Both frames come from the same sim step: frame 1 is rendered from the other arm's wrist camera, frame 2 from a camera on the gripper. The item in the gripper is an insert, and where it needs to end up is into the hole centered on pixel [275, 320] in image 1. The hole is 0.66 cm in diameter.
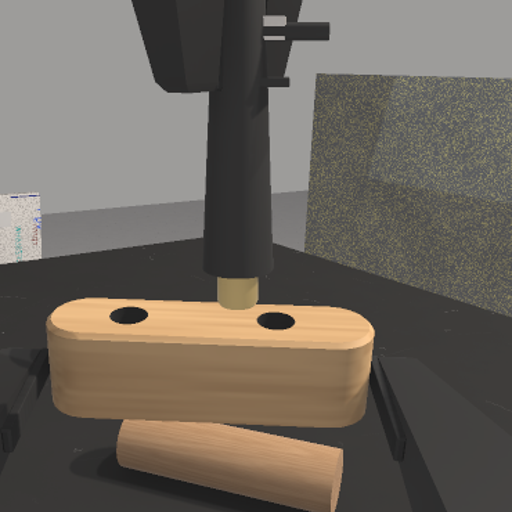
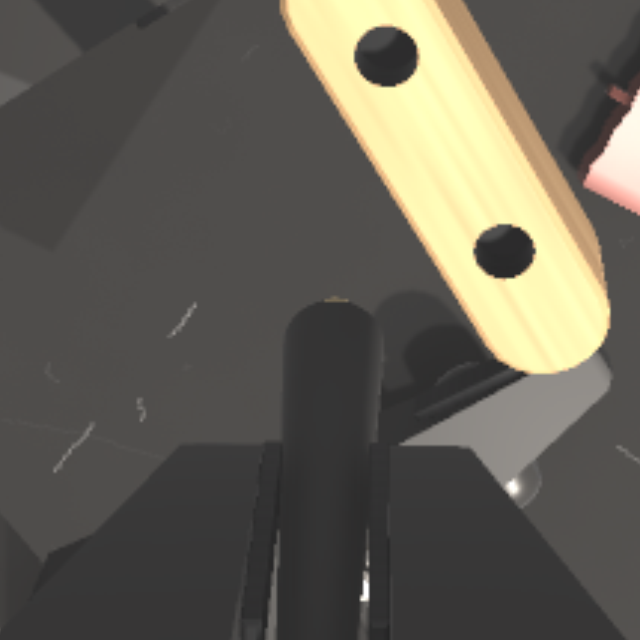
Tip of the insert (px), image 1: (237, 303)
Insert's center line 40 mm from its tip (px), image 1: (239, 5)
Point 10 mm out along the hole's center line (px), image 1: (278, 267)
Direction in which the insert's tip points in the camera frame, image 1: [0.00, 0.96, 0.29]
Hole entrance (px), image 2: (504, 251)
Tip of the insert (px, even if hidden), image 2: (335, 321)
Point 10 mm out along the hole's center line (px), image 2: (506, 297)
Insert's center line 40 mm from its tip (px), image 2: (321, 557)
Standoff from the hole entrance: 11.1 mm
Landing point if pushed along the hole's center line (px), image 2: (344, 269)
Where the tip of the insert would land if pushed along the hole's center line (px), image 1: (235, 370)

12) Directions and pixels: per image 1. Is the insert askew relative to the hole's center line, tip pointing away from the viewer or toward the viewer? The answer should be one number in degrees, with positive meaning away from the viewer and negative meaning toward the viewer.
-5

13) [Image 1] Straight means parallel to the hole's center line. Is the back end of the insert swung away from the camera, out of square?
Yes

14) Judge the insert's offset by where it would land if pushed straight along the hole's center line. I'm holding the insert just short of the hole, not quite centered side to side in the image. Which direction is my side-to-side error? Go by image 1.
Leftward.

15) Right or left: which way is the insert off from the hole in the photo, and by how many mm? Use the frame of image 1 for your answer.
Left, 6.1 mm

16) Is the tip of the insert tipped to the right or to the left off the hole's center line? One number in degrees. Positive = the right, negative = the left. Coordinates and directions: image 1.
+1

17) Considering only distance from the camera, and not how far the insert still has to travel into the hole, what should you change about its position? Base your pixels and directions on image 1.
Move it farther from the camera

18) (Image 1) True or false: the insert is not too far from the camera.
True
